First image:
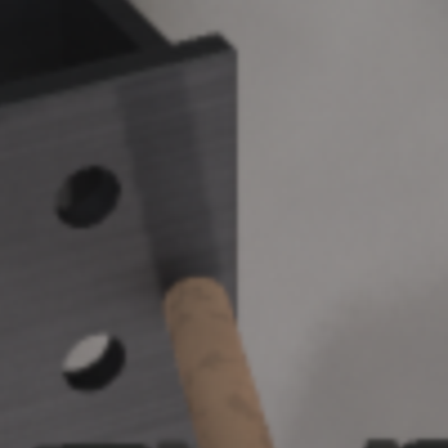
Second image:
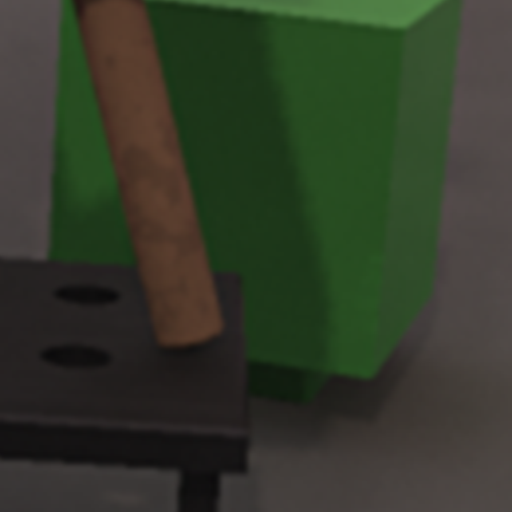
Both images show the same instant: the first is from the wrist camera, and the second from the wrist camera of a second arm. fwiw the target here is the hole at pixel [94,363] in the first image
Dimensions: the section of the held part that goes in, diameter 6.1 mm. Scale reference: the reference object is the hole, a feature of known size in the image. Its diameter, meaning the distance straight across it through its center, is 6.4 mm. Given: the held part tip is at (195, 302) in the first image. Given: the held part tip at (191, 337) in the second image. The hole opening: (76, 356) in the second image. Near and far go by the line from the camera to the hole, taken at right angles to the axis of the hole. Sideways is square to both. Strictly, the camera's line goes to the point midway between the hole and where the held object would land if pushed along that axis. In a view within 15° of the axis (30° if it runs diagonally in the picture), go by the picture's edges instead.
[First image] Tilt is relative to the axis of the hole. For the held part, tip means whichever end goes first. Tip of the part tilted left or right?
Right

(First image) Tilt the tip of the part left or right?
Left

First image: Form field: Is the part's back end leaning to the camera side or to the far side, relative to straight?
The back end leans 11° to the camera side.
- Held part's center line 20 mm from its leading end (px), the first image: (231, 432)
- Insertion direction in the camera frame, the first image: [-0.32, -0.42, 0.85]
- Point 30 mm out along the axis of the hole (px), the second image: (95, 20)
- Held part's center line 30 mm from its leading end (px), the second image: (111, 14)
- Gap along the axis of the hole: 0.9 mm
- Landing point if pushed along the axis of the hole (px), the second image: (190, 347)
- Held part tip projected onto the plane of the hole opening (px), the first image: (190, 297)

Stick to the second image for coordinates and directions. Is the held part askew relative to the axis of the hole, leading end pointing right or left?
Right

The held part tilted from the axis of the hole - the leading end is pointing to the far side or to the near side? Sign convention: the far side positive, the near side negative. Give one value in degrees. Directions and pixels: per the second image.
-3

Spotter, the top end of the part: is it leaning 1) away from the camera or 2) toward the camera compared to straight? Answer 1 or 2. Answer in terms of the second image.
1
